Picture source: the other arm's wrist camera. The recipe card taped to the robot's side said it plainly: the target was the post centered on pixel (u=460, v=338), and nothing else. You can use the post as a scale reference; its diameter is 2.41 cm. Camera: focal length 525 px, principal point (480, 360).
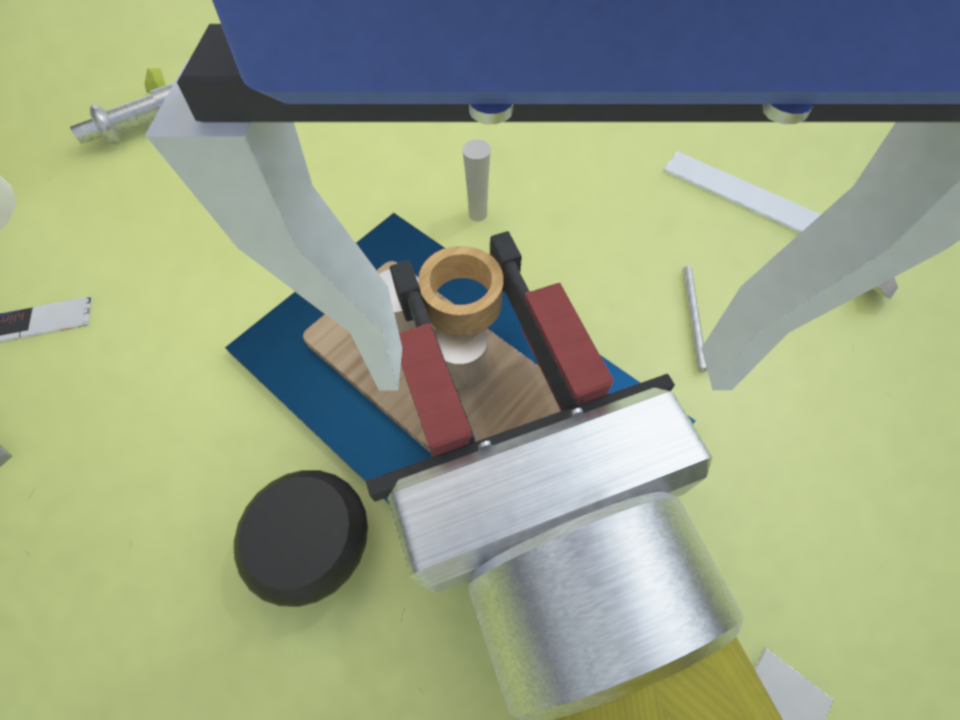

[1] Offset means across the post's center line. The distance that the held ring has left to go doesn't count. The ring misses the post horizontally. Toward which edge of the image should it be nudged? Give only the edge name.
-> left

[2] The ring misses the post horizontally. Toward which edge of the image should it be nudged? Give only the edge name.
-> left

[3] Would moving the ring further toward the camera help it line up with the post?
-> Yes
